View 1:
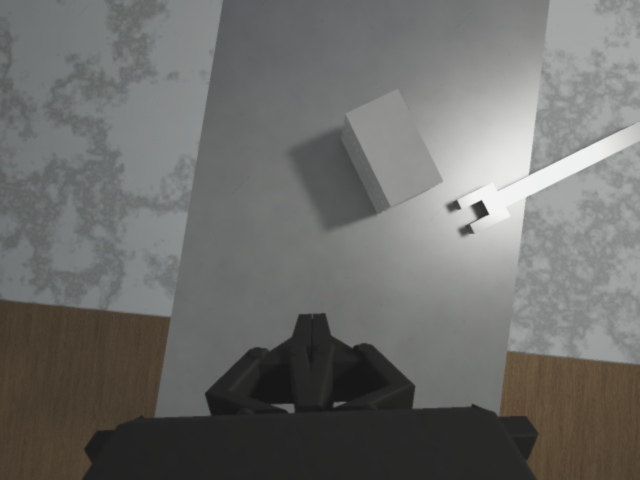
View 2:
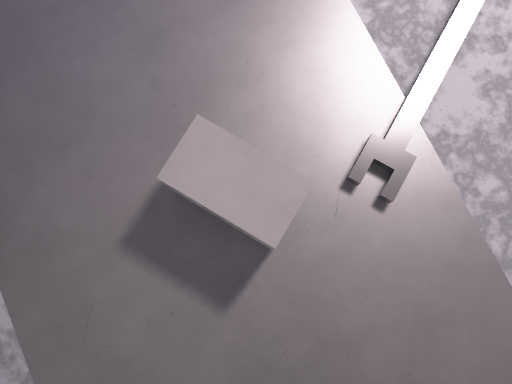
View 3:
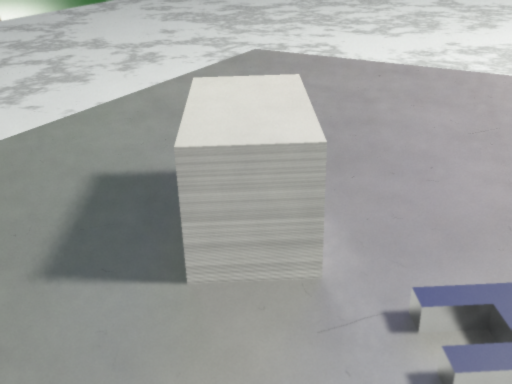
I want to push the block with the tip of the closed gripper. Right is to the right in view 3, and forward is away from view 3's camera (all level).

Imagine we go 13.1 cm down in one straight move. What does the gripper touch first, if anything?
Nothing
